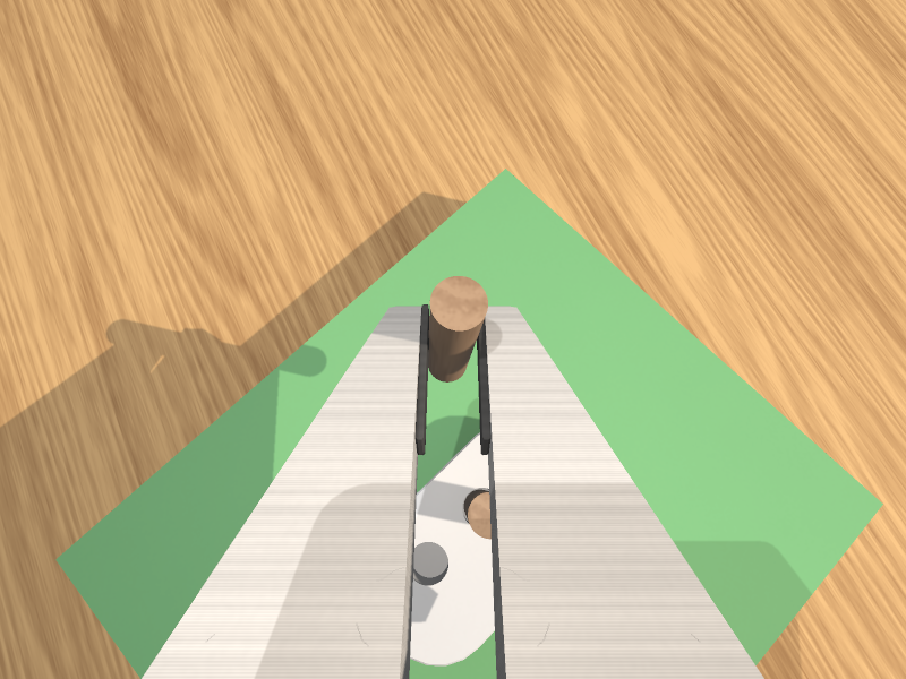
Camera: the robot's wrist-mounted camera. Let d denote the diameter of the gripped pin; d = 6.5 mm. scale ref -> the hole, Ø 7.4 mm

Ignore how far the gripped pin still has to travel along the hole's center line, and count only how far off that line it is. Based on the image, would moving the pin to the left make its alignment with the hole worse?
No

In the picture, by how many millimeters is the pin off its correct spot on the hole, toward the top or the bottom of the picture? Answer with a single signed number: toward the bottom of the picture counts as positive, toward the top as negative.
-33.2 mm

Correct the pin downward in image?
Yes

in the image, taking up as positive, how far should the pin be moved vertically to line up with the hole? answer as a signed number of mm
-33.2 mm

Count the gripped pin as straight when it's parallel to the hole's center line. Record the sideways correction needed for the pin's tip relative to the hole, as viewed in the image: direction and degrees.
Right, 3°
